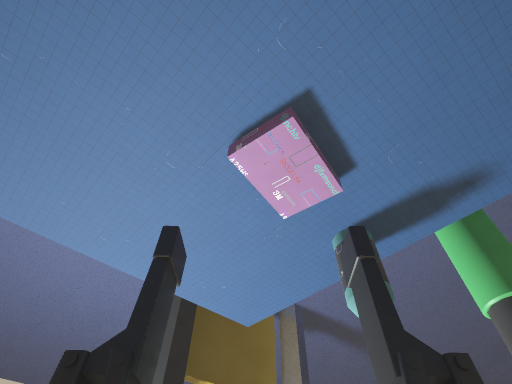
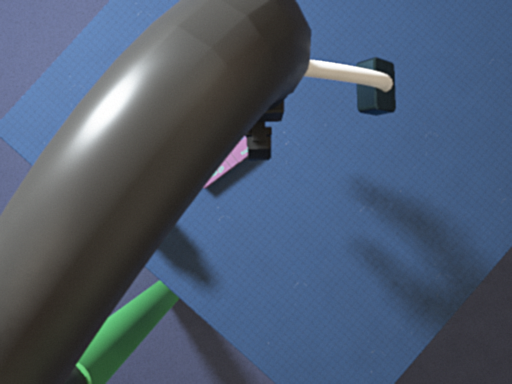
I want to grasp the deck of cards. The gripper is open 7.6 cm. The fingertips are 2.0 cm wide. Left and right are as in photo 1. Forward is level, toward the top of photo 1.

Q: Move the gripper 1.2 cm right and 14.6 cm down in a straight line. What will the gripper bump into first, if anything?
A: Nothing
